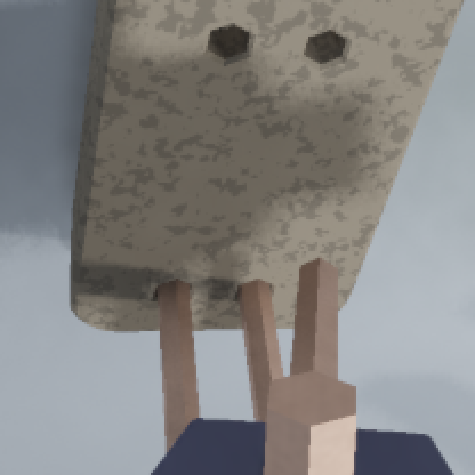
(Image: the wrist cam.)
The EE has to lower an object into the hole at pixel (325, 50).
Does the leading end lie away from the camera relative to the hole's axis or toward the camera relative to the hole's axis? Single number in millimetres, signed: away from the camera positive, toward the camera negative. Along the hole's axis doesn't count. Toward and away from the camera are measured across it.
16.6

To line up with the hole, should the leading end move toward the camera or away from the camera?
Toward

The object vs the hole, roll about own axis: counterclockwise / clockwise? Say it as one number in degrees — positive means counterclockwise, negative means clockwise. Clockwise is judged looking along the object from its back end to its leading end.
8

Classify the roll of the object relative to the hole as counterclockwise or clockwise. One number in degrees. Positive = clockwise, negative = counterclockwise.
-8

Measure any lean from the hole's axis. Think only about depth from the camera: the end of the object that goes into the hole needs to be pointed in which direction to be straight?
Toward the camera

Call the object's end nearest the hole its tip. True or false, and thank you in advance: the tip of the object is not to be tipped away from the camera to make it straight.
True

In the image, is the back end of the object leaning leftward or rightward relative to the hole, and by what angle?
Leftward, 5°

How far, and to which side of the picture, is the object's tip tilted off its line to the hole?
5° to the right
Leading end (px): (318, 276)
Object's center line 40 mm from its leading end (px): (309, 455)
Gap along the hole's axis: 26.3 mm
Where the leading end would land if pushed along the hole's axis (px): (289, 138)
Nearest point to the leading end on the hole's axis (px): (363, 184)
